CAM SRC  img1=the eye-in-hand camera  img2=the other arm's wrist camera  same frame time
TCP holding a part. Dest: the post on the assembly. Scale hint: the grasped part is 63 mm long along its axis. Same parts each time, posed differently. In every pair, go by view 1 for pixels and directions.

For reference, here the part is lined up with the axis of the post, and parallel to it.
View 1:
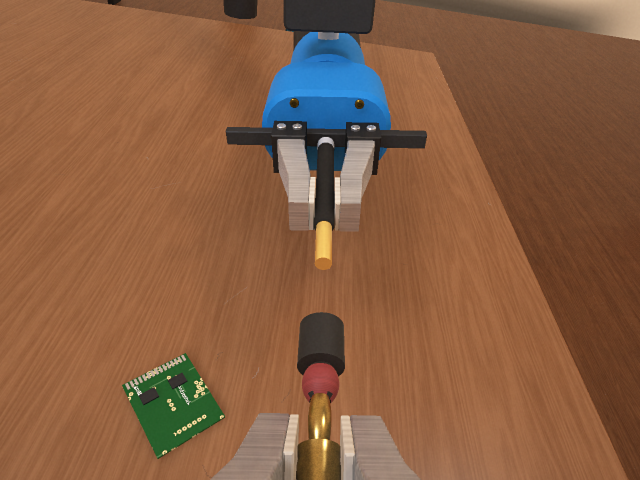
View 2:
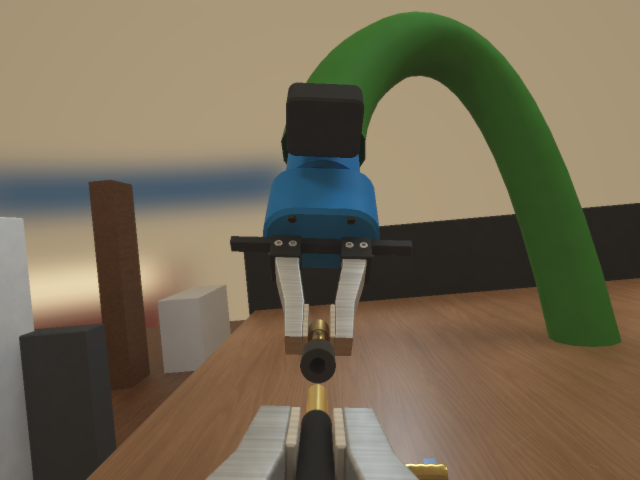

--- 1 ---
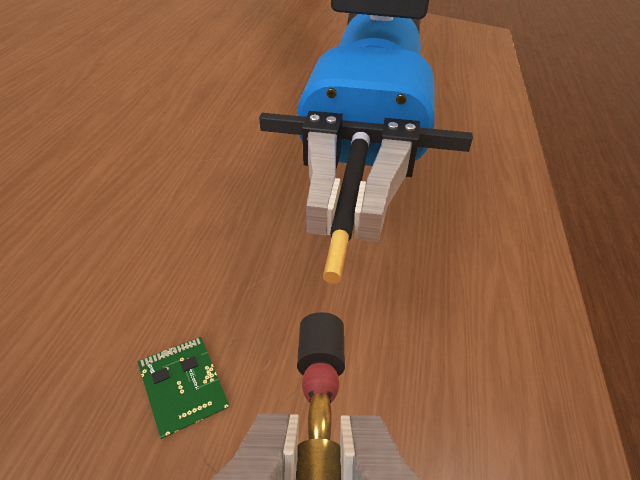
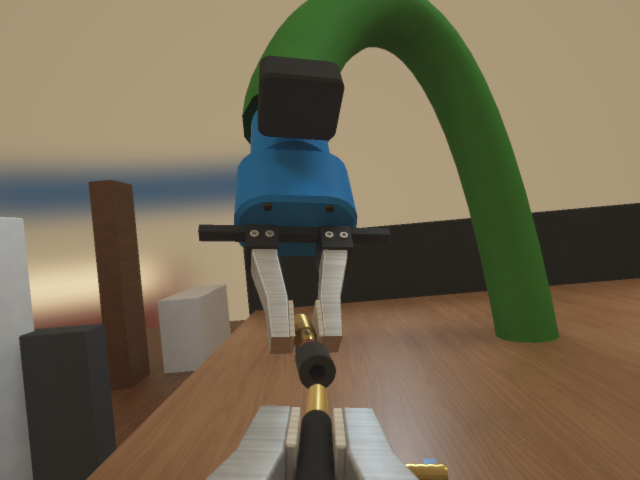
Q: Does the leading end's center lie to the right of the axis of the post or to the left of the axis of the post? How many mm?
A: Right, 0.1 mm

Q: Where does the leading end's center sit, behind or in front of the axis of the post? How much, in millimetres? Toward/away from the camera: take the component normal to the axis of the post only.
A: In front, 0.1 mm

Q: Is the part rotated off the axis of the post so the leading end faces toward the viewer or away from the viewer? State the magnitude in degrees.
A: Away, 5 degrees

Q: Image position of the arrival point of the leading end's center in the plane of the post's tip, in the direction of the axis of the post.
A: (332, 277)

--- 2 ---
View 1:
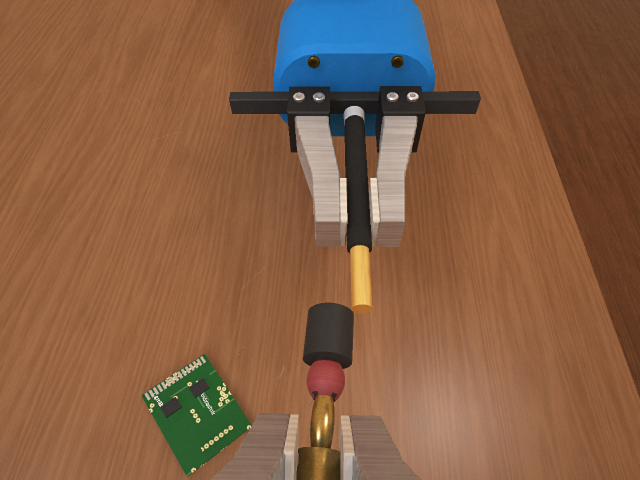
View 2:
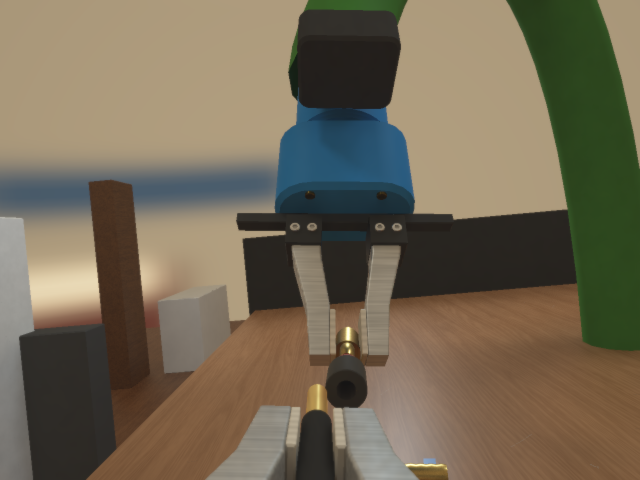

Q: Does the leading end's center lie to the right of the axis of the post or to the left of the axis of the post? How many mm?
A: Left, 9.5 mm

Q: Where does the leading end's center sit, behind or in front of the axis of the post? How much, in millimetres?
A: In front, 1.1 mm

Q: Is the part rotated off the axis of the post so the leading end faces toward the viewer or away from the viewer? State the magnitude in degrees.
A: Away, 2 degrees

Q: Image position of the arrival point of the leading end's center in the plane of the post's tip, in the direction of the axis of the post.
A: (331, 307)

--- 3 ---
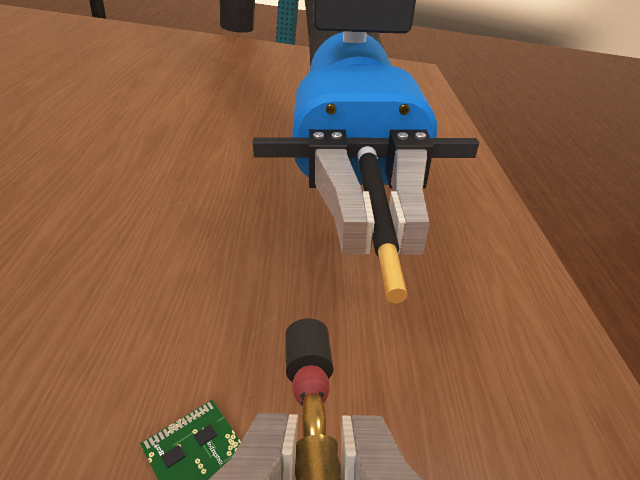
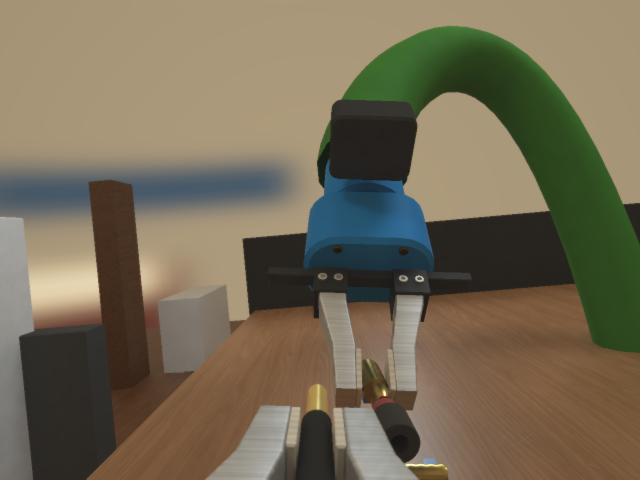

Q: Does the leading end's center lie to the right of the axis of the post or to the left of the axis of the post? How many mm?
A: Left, 29.3 mm

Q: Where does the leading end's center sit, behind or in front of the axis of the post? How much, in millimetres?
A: Behind, 13.1 mm

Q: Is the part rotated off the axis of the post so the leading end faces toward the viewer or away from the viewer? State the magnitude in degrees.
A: Away, 4 degrees

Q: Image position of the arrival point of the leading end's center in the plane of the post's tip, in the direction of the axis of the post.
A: (306, 331)

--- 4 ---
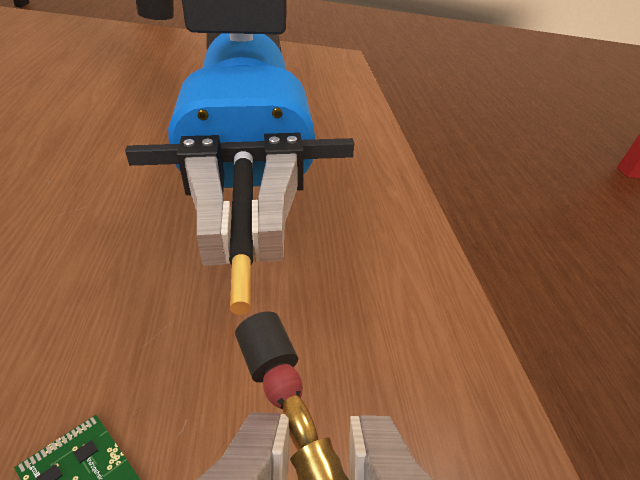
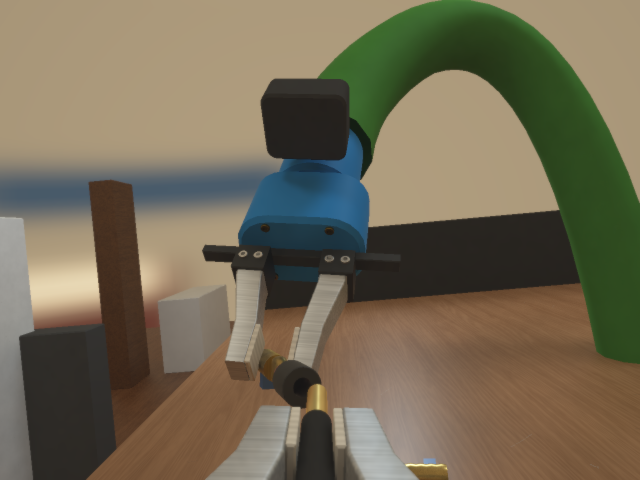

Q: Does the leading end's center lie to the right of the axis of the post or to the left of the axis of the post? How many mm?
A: Right, 5.1 mm

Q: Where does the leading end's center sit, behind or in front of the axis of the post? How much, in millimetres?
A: Behind, 0.2 mm

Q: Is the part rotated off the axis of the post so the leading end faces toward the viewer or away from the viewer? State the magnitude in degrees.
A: Toward, 7 degrees

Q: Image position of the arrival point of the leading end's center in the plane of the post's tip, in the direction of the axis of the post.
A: (256, 308)

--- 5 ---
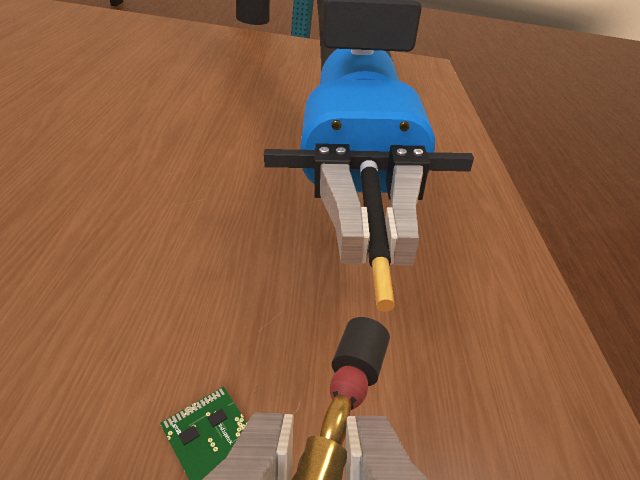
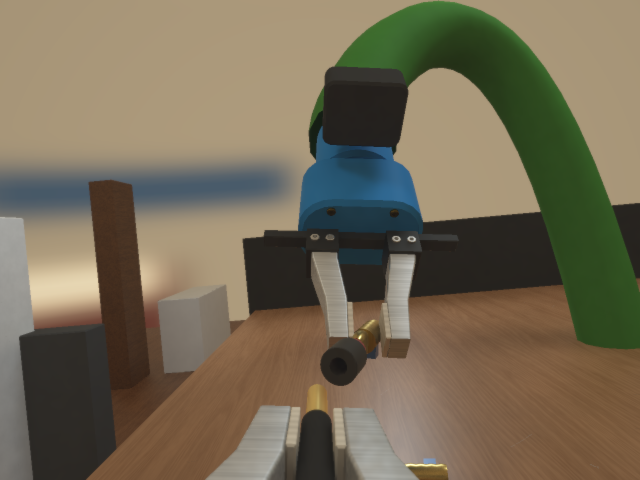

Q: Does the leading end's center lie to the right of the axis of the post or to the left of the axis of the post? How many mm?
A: Left, 6.6 mm

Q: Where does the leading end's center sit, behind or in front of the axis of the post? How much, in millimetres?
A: In front, 5.5 mm

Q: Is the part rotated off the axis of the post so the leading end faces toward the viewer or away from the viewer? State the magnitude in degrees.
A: Away, 3 degrees

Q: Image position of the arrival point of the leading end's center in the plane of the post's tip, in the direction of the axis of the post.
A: (365, 296)
